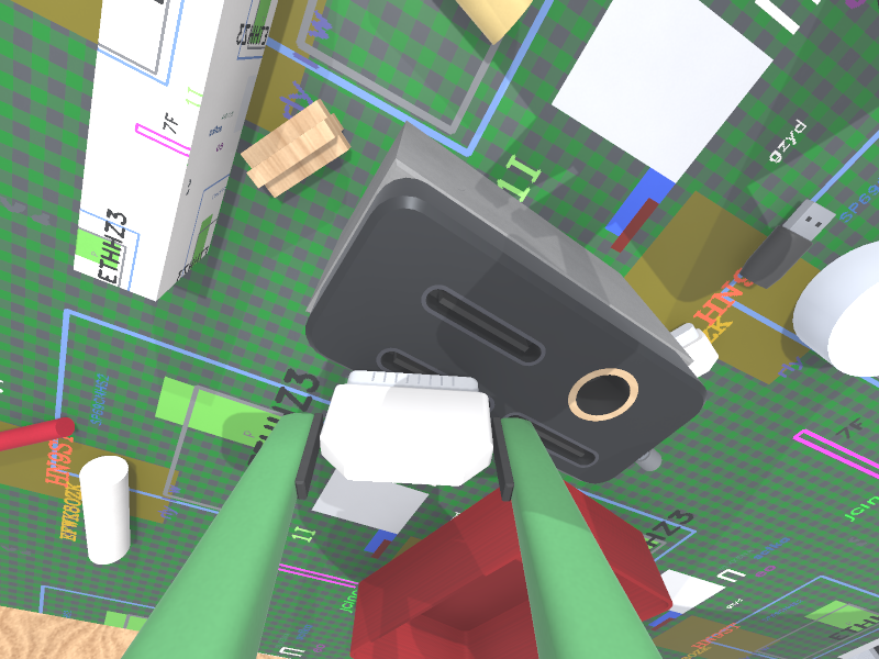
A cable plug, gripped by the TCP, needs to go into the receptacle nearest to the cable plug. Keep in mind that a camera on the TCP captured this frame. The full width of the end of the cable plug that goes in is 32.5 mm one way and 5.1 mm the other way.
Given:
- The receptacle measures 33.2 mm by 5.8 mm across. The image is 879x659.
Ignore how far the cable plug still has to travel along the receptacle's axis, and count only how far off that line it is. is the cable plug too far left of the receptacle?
yes
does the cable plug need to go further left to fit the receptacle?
no
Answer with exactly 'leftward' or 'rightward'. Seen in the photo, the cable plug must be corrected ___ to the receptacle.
rightward
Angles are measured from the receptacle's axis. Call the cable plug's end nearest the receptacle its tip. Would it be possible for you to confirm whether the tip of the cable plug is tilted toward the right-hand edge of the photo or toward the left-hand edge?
It is tilted toward the right-hand edge.
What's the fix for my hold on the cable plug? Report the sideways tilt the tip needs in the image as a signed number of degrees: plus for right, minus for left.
-2°
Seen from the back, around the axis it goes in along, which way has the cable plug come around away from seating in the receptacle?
Counterclockwise
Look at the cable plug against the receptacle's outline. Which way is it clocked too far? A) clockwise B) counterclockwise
B
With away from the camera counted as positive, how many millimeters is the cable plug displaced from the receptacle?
-2.6 mm
